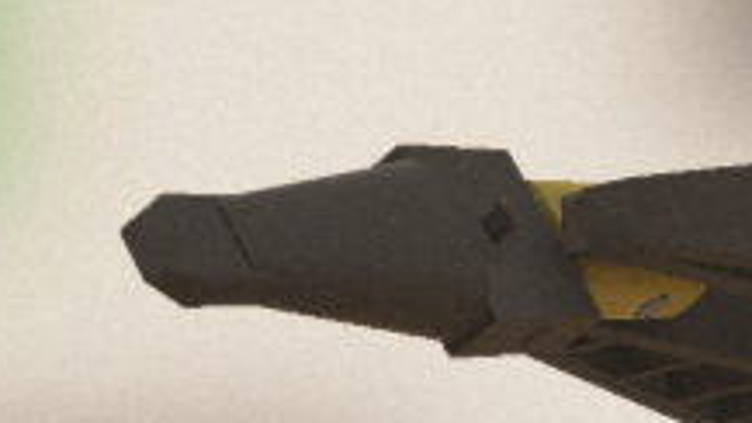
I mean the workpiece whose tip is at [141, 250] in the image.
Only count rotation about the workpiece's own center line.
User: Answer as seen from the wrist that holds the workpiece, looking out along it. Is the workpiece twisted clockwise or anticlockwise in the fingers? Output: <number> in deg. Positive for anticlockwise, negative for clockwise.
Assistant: -22
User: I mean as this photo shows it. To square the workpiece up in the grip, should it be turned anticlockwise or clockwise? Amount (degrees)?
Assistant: clockwise, 22°
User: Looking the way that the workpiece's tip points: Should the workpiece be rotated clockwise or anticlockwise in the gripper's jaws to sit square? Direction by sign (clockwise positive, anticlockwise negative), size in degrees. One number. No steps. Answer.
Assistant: -22
